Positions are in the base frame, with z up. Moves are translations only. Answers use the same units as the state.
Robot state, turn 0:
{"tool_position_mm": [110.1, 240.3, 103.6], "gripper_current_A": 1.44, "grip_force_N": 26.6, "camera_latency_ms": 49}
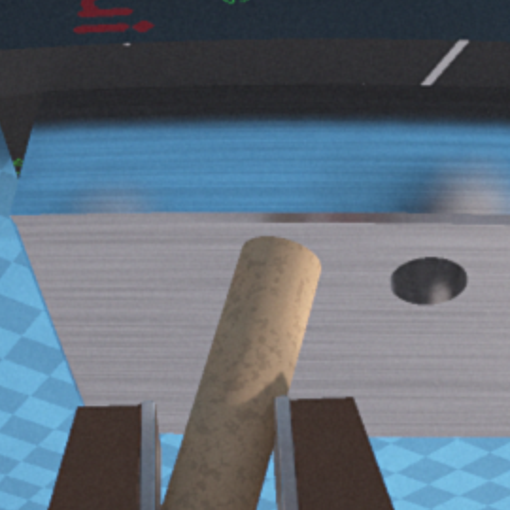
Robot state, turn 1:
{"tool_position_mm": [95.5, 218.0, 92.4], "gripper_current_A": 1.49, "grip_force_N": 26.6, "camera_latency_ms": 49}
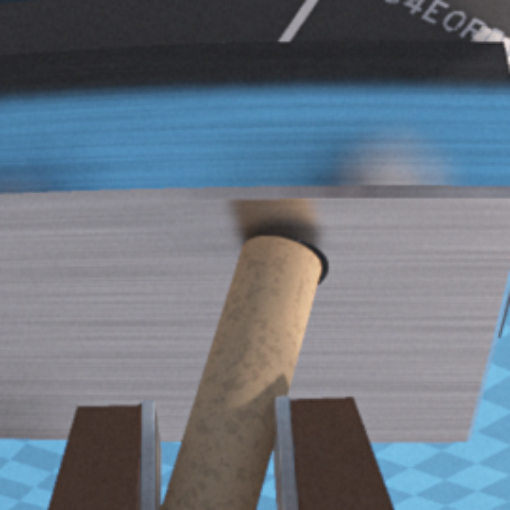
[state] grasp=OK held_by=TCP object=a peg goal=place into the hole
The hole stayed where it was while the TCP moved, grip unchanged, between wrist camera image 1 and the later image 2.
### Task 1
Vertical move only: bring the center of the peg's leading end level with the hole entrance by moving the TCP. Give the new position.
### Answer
[95.5, 218.0, 91.1]

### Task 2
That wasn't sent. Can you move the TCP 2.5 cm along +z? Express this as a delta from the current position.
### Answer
[0.0, 0.0, 25.0]

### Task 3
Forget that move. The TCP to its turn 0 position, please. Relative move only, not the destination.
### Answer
[14.6, 22.3, 11.2]
